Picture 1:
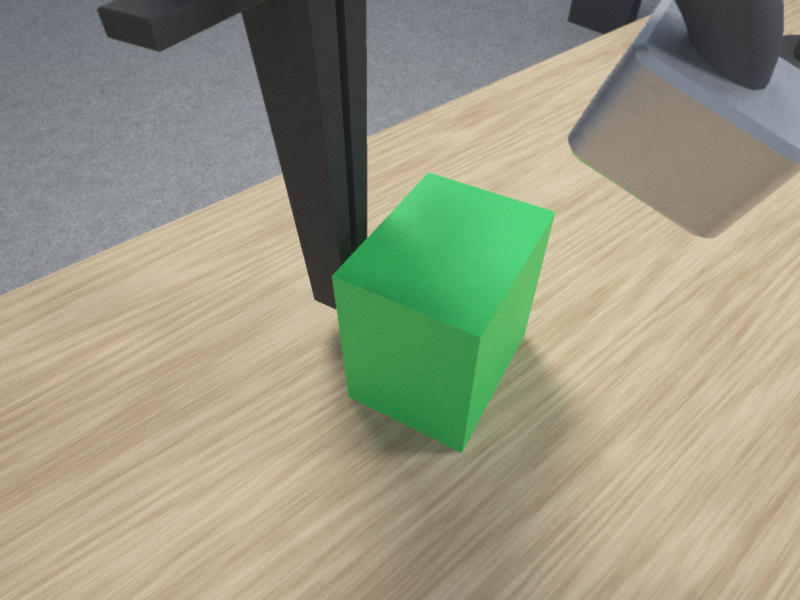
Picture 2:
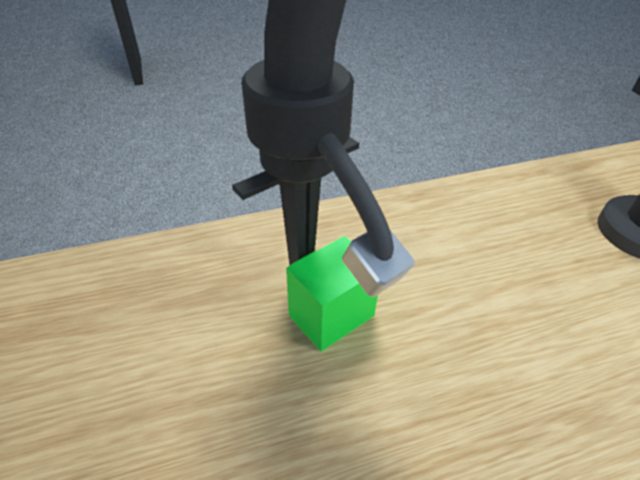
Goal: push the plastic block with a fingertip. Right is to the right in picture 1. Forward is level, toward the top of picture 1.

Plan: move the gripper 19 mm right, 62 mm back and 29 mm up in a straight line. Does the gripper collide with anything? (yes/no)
yes
